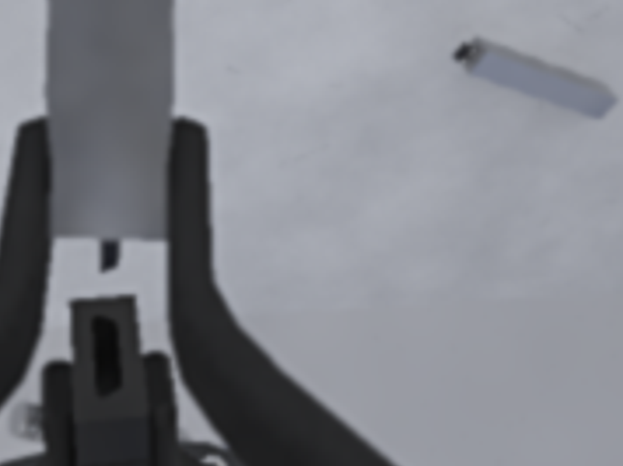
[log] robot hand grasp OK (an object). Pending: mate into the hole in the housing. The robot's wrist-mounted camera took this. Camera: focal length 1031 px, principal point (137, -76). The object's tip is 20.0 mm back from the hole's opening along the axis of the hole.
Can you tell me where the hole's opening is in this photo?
(106, 354)

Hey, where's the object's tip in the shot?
(111, 237)

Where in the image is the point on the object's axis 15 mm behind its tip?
(112, 122)

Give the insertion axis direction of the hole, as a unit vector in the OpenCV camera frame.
[0.01, 0.83, 0.55]

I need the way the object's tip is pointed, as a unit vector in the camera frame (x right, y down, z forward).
[-0.02, 0.84, 0.54]

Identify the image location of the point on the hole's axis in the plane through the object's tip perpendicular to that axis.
(101, 229)

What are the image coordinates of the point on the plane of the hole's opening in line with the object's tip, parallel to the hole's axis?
(116, 362)

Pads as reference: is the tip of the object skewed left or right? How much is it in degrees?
2° left

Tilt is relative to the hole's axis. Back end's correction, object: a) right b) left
b

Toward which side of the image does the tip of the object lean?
Left

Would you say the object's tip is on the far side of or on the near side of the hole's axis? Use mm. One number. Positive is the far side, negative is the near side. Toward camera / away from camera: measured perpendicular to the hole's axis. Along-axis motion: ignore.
-1.0

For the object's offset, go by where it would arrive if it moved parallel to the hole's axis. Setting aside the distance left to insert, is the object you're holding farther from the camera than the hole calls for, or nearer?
Nearer
